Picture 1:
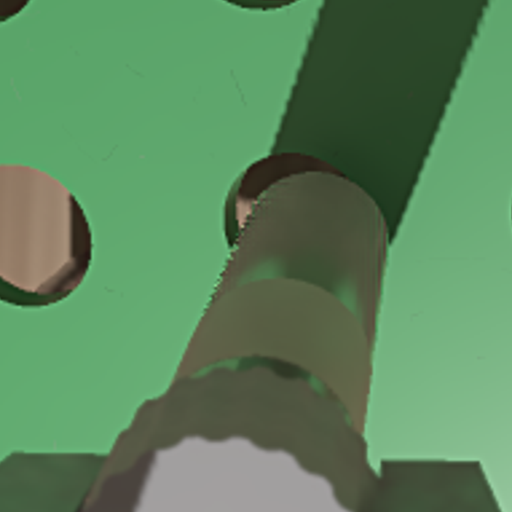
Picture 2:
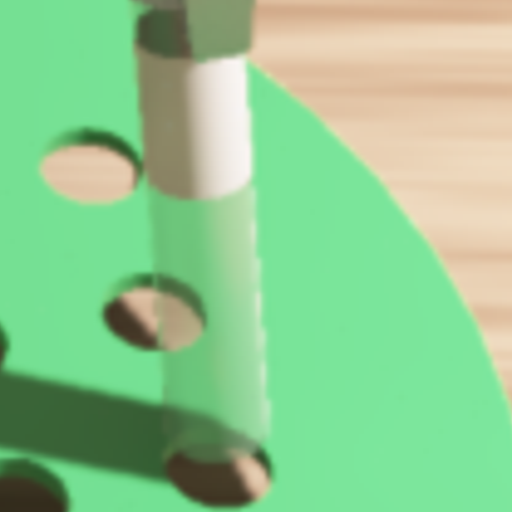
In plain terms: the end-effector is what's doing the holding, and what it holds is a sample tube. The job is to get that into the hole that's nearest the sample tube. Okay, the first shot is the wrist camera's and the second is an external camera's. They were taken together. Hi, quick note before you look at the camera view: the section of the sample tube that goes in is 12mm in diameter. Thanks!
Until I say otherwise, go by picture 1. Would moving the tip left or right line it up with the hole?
left
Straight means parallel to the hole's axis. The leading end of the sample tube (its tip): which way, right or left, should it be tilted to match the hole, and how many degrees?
Right, 14°
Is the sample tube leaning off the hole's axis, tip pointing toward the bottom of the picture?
yes
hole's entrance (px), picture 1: (297, 227)
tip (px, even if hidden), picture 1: (315, 241)
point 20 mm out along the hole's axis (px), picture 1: (216, 311)
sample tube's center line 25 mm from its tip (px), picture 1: (294, 315)
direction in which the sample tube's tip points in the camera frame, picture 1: [-0.03, -0.22, 0.98]
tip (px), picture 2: (217, 435)
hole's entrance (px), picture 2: (218, 467)
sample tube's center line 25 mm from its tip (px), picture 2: (204, 267)
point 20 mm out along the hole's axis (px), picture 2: (239, 359)
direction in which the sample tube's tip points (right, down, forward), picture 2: [0.17, 0.84, 0.51]
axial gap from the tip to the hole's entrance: 2.9 mm
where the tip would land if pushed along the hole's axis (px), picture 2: (214, 451)
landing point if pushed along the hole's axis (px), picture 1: (326, 230)
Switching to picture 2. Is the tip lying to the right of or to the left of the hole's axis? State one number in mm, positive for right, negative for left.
-0.8
